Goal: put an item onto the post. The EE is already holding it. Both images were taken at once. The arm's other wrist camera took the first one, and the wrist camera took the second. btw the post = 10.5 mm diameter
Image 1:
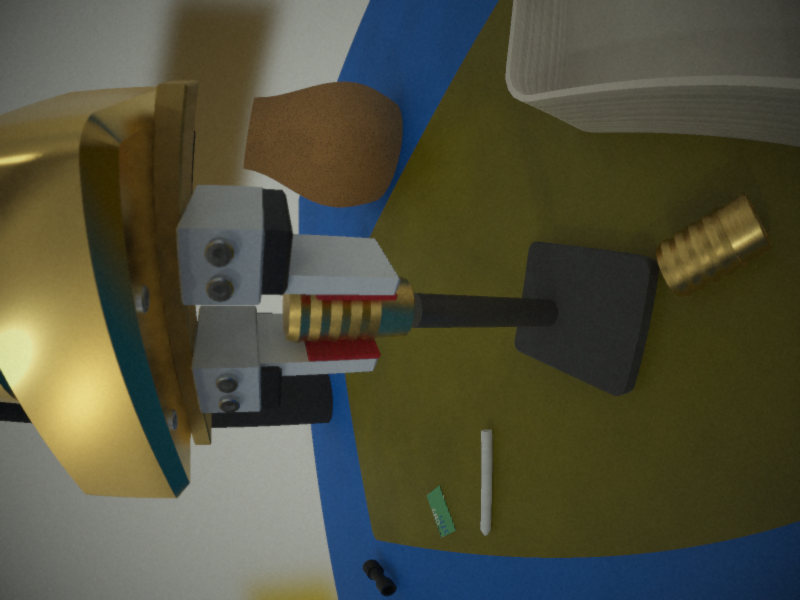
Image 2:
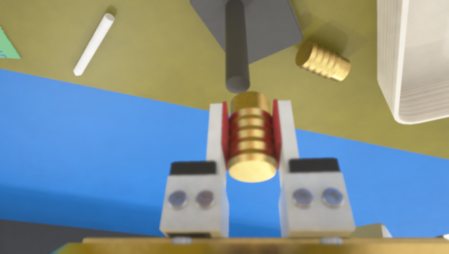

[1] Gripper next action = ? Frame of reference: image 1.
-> Shift the item 0.9 mm toward the bottom of the picture and 6.5 mm away from the viewer. Then slide it straight on.
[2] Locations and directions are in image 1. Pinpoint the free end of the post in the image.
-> (413, 310)
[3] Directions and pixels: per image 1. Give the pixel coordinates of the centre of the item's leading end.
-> (402, 307)
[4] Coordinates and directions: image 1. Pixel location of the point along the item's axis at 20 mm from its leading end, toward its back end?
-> (331, 307)
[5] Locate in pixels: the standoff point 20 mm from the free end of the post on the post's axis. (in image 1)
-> (350, 309)
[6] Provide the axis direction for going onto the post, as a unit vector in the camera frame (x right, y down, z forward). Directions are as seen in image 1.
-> [0.91, 0.02, 0.42]
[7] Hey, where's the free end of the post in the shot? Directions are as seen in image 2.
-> (237, 85)
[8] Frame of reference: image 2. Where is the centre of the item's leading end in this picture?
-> (249, 104)
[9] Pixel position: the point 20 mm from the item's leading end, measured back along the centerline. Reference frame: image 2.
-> (251, 144)
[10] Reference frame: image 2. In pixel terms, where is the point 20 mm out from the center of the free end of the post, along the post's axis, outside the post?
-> (239, 122)
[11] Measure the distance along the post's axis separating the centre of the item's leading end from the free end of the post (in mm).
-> 6.9
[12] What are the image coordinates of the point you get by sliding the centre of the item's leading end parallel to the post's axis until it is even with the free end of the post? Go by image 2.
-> (249, 92)
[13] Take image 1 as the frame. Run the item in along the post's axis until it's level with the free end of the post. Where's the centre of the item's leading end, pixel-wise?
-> (424, 307)
